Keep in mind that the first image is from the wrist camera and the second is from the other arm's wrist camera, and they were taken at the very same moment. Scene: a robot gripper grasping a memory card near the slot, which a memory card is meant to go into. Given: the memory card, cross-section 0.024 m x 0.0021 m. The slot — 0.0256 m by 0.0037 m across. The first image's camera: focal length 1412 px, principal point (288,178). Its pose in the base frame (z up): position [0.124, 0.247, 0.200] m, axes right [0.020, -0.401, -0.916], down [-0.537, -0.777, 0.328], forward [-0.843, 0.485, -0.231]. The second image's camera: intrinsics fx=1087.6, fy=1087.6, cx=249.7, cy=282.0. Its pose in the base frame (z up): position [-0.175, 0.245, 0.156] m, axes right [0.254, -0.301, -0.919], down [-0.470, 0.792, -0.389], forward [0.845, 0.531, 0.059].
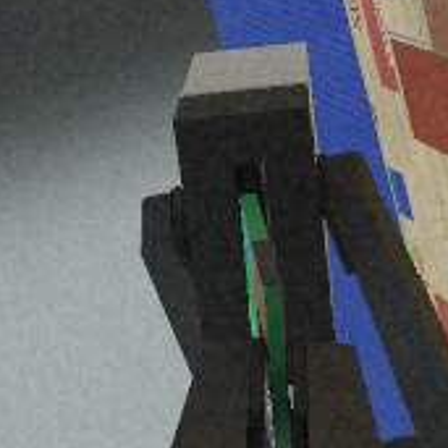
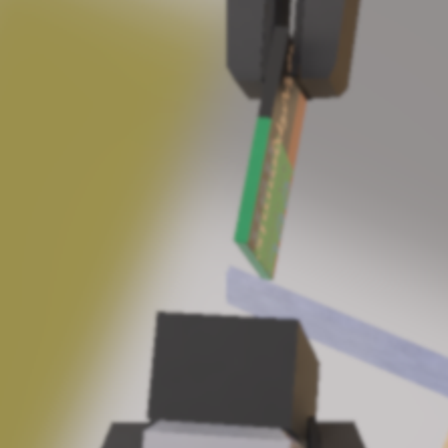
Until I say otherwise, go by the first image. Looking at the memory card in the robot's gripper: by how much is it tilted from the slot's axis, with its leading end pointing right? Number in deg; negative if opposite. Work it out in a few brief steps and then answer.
Leading end at (255,281)
30 mm back along its center line: (277,378)
If it were straight, that would be at (247,380)
The difference has a component of 29.7 px right
At about 9.13 px/mm, that's 29.7 / 9.13 = 3.3 mm
Its back end leans asin(3.3 / 30) = 6° that way, so its leading end points left
Answer: -6

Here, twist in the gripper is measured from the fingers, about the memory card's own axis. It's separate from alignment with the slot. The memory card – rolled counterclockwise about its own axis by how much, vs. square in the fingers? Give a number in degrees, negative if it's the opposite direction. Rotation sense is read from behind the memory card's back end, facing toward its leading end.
5

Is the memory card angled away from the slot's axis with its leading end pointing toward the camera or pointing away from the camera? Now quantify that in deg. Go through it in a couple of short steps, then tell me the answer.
If it were straight, the memory card would be seen about 21° from end-on
It's seen about 21° from end-on
Its back end leans 21 - 21 = 0°
Answer: 0°

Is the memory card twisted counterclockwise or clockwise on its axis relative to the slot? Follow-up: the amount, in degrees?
2° clockwise

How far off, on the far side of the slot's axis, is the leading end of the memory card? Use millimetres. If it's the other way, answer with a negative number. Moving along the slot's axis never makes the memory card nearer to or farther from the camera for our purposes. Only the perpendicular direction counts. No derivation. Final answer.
-0.4

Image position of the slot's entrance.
(257,254)

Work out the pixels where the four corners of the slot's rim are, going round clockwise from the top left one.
(233,167), (260,164), (281,338), (255,341)

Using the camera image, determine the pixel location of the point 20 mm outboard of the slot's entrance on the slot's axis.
(253,309)

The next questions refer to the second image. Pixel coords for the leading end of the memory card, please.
(254,262)

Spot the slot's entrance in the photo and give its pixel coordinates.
(247,340)

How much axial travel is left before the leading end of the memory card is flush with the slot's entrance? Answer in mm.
11.6 mm

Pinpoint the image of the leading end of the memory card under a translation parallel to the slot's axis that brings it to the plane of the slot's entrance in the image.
(248,340)

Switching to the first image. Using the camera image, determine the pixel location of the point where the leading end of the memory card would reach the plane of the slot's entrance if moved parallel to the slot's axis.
(257,251)

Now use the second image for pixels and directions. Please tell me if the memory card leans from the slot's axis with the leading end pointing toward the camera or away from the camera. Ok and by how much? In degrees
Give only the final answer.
1° away
